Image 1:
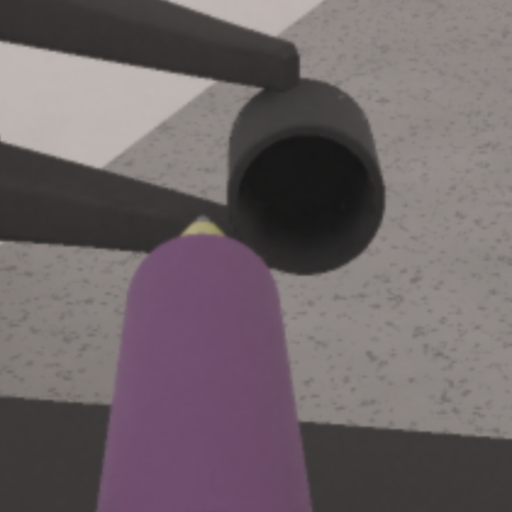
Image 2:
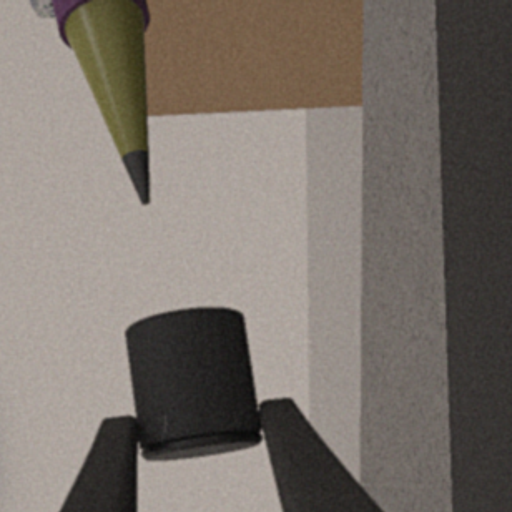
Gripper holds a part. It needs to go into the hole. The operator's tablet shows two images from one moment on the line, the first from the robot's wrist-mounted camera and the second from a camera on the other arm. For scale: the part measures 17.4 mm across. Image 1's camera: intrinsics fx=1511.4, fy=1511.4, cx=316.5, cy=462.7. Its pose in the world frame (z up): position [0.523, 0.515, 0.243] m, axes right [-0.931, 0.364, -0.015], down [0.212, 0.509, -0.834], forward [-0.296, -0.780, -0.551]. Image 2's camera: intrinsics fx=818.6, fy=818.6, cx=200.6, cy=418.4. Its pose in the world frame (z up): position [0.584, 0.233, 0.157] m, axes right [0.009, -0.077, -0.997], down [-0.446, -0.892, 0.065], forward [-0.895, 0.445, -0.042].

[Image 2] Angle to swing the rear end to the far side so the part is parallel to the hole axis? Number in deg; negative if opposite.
-1.7
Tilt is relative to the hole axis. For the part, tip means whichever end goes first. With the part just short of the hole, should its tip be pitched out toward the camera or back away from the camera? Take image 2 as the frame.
Back away from the camera
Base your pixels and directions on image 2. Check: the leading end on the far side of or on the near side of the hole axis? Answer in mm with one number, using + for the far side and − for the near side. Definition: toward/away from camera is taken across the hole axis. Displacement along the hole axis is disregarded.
-14.6
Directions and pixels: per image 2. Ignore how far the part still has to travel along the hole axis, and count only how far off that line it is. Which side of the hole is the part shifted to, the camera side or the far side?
The camera side, 14.6 mm.
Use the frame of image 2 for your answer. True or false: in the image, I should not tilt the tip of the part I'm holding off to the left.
False
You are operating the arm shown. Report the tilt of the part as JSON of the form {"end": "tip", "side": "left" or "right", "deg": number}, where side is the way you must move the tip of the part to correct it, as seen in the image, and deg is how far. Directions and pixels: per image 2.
{"end": "tip", "side": "left", "deg": 4.9}
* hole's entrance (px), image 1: (306, 202)
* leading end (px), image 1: (202, 222)
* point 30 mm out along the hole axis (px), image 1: (313, 280)
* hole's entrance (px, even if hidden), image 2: (184, 323)
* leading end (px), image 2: (146, 203)
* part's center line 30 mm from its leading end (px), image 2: (111, 53)
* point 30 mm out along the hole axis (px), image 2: (163, 178)
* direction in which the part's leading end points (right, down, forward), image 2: [0.22, 0.96, -0.15]
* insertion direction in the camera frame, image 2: [0.14, 0.98, -0.12]
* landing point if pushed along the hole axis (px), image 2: (160, 306)
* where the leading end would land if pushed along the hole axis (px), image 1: (206, 176)
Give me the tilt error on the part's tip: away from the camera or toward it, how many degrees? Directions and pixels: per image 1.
Away from the camera, 4.8°
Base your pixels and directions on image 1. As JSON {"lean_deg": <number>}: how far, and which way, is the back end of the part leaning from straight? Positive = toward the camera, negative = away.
{"lean_deg": 4.8}
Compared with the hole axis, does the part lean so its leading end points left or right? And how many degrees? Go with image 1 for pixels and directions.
left, 1.8 degrees
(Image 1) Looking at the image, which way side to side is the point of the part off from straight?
Left
